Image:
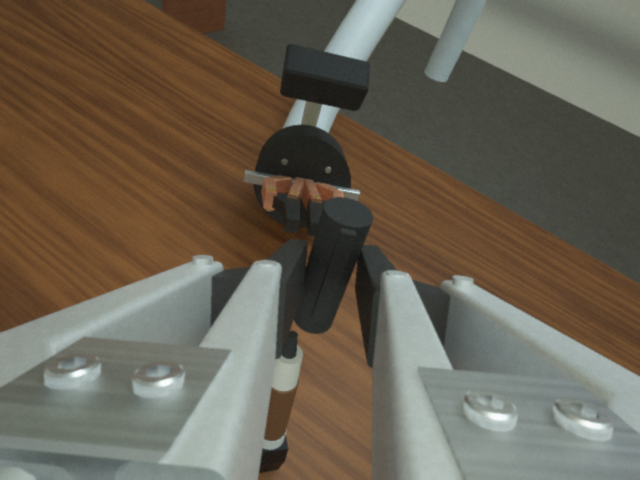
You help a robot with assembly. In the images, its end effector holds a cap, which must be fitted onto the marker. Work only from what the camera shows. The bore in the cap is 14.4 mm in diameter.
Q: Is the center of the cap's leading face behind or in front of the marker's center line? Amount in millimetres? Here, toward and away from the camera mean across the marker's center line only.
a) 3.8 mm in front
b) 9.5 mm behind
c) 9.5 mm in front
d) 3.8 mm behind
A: b
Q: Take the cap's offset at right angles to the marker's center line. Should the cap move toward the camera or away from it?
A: toward
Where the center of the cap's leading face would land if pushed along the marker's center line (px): [311, 322]
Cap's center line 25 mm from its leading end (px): [326, 276]
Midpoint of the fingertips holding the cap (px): [331, 265]
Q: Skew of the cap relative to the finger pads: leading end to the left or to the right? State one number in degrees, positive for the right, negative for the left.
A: -11
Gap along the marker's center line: 2.9 mm
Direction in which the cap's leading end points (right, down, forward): [-0.23, 0.77, 0.60]
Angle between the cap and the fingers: 62°
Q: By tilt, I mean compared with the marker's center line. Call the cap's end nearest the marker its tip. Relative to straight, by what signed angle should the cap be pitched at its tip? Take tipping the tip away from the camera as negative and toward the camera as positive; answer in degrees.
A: +7°
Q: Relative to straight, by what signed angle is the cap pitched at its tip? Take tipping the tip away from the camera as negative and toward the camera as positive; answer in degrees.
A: -7°
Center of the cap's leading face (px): [312, 317]
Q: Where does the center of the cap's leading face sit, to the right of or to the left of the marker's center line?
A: Right
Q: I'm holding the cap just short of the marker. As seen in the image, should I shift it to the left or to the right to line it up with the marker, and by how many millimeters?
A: To the left, 6.4 mm
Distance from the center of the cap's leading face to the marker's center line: 11.4 mm
